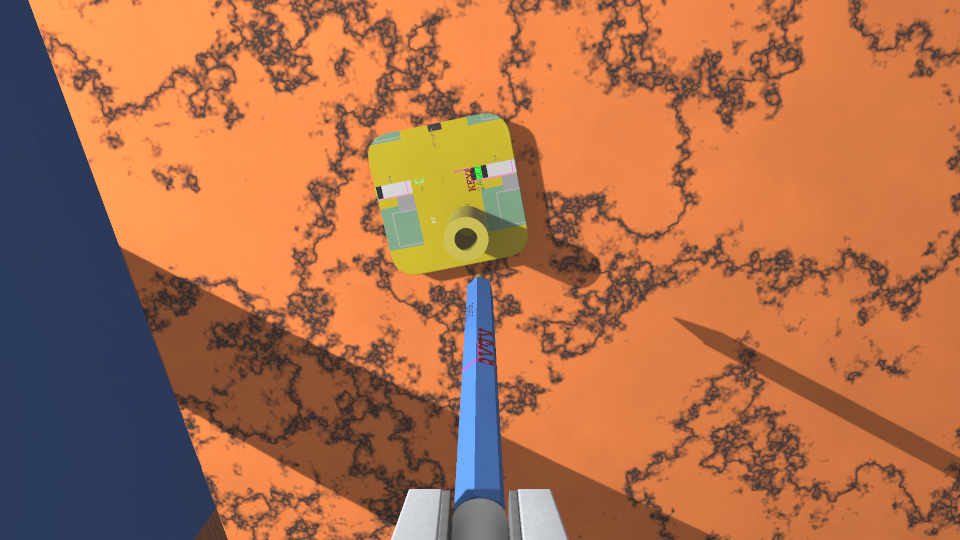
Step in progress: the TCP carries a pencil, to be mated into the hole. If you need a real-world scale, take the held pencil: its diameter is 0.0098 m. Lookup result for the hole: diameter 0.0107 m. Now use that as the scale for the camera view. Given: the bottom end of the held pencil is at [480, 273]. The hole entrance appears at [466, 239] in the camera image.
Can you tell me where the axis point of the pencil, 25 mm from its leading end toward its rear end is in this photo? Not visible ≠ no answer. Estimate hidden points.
[480, 296]
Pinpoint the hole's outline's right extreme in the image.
[477, 239]
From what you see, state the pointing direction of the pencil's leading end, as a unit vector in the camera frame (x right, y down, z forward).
[0.00, -0.32, 0.95]
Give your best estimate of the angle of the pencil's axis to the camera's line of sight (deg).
19
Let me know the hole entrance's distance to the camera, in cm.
27.1 cm
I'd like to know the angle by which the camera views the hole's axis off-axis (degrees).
10
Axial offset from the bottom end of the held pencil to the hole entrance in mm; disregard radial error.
Hard to tell from nearly end-on: roughly 24 to 52 mm. A side view would settle it.
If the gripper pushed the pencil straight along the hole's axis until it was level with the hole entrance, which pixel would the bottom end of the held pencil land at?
[479, 254]
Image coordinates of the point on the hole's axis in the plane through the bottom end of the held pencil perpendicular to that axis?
[464, 256]
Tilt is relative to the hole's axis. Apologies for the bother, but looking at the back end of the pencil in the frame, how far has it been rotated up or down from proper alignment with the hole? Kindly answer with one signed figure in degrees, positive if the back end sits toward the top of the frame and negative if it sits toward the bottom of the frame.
-6°
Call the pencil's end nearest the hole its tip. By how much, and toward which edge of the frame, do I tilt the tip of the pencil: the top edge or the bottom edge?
6° toward the bottom edge
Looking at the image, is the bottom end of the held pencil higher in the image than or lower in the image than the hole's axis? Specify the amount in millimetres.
7.1 mm lower
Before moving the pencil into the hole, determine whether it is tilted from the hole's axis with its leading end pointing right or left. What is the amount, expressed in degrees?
0 deg
